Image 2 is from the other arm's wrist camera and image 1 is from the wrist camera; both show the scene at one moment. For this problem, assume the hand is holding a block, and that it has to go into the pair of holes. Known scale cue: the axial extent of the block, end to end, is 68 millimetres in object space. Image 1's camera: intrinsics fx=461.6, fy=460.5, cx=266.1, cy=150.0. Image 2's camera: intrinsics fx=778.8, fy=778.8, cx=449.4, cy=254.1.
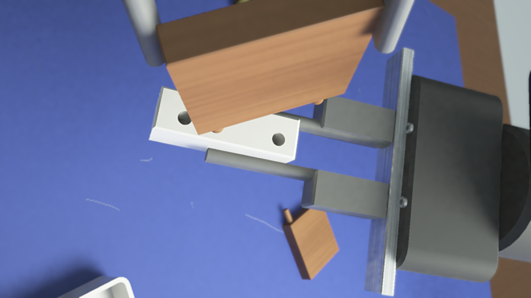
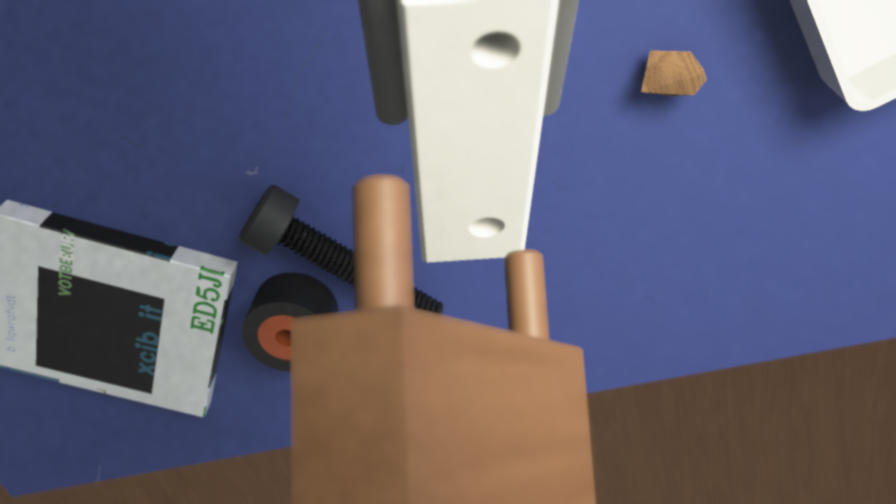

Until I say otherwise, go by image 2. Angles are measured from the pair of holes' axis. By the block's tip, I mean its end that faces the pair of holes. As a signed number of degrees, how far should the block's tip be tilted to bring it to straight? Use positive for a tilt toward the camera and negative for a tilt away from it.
-17°
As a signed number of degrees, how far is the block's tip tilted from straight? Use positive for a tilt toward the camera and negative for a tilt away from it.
+17°
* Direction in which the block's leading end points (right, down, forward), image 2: [-0.05, -0.98, 0.21]
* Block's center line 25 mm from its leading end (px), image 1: (268, 87)
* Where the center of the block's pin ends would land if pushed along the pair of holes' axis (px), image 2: (455, 114)
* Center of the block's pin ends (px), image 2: (465, 223)
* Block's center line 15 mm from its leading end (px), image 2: (472, 354)
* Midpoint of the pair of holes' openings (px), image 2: (490, 152)
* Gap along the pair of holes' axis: 16.1 mm
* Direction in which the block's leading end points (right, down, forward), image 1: [-0.01, 0.25, 0.97]
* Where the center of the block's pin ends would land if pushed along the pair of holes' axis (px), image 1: (254, 122)
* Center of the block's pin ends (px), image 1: (267, 112)
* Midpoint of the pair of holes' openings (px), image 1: (233, 128)
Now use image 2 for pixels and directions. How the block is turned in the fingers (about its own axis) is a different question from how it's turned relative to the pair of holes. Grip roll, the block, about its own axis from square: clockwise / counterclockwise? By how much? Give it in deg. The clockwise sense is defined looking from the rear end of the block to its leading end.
13° counterclockwise
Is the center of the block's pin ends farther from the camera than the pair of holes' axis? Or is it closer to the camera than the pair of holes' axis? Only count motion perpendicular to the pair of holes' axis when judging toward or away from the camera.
Closer
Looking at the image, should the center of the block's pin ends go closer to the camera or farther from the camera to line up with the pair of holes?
Farther
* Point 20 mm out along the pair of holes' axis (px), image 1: (246, 116)
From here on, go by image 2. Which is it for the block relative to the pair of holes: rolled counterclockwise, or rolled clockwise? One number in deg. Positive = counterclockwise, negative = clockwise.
25
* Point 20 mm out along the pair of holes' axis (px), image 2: (505, 284)
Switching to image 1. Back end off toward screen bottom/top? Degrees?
Toward screen top, 4°
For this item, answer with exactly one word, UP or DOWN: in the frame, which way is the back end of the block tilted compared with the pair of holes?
UP
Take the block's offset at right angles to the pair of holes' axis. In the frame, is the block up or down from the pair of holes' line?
It's up from the line in the frame.
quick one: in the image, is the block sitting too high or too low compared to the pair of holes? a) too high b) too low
a
